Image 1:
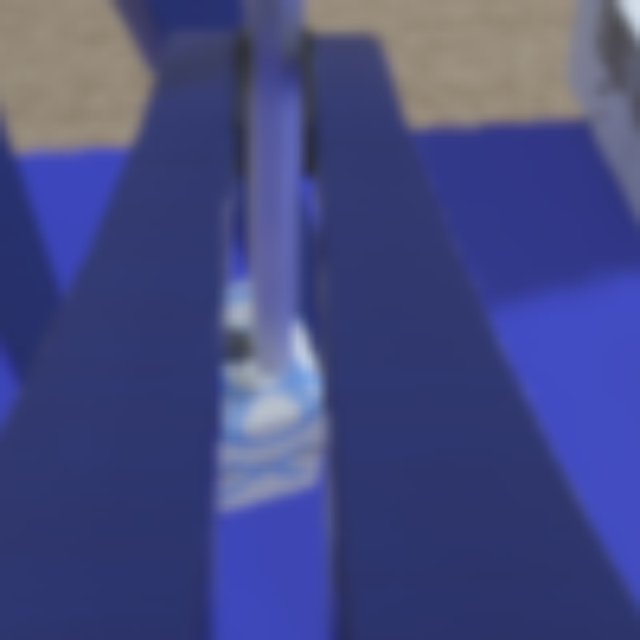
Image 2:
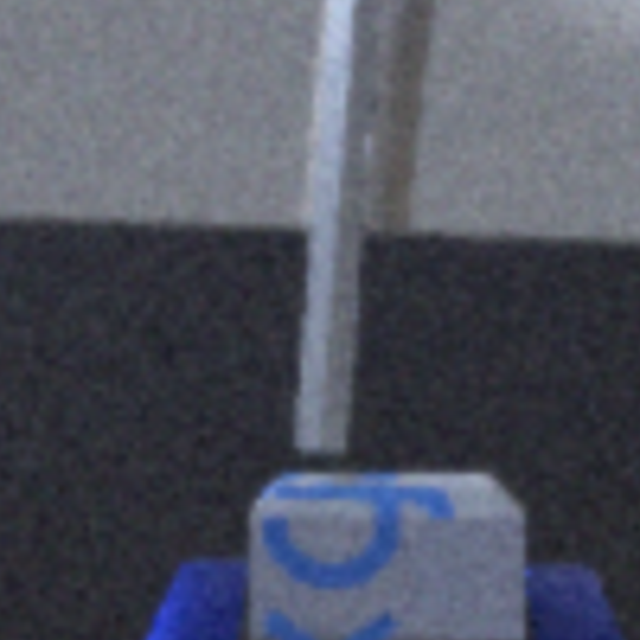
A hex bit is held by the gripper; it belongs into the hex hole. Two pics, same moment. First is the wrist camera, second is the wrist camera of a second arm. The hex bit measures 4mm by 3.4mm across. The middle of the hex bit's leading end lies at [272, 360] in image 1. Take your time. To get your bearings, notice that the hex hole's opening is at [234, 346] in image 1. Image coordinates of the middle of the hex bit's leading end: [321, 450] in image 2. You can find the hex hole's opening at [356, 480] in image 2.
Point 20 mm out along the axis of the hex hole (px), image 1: [245, 229]
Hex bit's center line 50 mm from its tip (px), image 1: [274, 31]
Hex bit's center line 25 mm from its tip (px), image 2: [348, 87]
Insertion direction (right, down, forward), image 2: [-0.01, 1.00, 0.02]
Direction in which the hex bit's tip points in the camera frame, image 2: [-0.08, 1.00, 0.02]
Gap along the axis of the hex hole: 1.8 mm
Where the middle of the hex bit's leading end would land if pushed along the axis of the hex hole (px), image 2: [320, 475]
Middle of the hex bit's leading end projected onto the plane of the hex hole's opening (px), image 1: [271, 369]
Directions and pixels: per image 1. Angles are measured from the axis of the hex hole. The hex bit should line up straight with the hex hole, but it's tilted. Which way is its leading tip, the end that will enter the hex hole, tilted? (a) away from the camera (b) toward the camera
a
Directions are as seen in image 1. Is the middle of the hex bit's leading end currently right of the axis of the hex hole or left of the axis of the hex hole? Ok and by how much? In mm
Right, 3.6 mm
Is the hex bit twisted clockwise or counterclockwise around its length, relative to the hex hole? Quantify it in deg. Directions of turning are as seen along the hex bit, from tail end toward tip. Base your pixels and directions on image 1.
Hard to tell from this view: somewhere between 10° clockwise and 28° counterclockwise. A closer look or another angle would help.
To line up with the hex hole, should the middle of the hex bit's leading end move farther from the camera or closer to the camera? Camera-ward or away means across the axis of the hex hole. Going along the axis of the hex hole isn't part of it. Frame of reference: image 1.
Farther
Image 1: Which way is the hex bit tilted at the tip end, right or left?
Right
